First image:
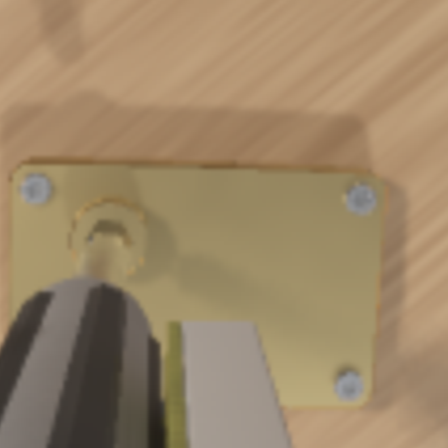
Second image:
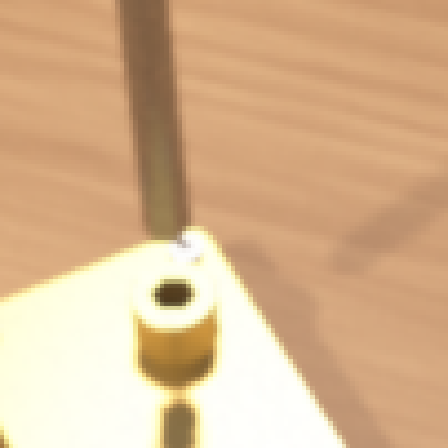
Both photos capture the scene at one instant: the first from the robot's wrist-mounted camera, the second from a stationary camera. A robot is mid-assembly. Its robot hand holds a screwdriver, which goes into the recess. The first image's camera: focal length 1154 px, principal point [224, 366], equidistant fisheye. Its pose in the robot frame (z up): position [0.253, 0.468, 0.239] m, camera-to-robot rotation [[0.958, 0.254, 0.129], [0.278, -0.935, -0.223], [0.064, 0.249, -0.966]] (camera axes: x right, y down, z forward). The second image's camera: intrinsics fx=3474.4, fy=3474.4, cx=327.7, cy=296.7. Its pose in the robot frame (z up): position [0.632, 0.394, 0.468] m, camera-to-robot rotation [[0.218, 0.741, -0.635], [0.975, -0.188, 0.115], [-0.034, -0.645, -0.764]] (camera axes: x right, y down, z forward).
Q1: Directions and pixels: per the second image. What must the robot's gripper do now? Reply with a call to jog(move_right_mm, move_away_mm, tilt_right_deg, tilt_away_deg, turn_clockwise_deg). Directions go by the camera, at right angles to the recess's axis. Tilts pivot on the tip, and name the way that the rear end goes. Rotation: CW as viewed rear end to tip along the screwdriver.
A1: jog(-0.2, -0.1, 0, 0, 0)
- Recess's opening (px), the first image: [109, 240]
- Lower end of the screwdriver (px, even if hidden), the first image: [105, 252]
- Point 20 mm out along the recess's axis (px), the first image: [105, 257]
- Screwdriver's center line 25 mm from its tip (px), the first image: [99, 278]
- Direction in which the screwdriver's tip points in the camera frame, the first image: [-0.06, -0.25, 0.97]
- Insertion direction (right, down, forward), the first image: [-0.06, -0.25, 0.97]
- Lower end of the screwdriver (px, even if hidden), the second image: [167, 229]
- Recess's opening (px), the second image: [173, 293]
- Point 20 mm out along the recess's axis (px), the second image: [165, 215]
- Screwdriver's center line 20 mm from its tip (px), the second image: [158, 147]
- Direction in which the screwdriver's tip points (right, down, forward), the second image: [0.04, 0.64, 0.76]
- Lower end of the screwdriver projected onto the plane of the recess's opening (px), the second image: [174, 293]
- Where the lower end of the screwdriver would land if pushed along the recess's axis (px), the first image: [109, 239]
